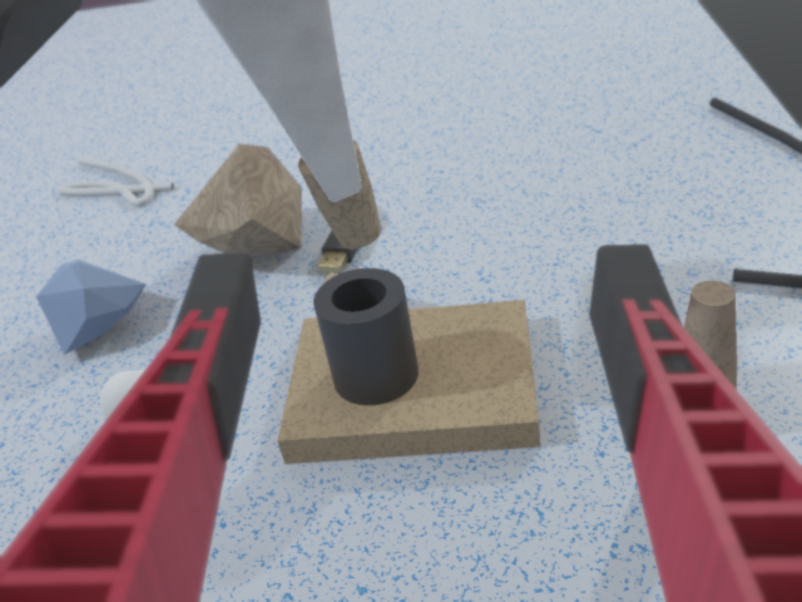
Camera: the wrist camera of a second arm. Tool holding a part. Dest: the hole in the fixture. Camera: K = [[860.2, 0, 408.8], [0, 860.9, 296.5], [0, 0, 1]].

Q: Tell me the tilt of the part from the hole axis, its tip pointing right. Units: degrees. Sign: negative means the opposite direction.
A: 9
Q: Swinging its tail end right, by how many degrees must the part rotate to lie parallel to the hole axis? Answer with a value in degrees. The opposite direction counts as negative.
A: 9
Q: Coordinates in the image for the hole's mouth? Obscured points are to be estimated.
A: (358, 294)
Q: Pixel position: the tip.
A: (360, 235)
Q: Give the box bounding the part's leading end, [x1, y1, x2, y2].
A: [339, 221, 381, 249]
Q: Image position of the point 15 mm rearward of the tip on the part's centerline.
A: (346, 201)
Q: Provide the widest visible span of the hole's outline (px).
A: 56 px
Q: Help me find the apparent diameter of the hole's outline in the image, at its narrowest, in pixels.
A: 32 px
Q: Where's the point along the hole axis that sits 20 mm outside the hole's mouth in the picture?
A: (349, 250)
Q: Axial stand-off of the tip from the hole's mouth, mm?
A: 27 mm
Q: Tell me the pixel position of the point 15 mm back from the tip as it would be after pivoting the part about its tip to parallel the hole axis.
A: (353, 198)
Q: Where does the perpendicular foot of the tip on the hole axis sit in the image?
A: (346, 235)
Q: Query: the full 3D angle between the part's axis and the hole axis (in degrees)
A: 9 deg
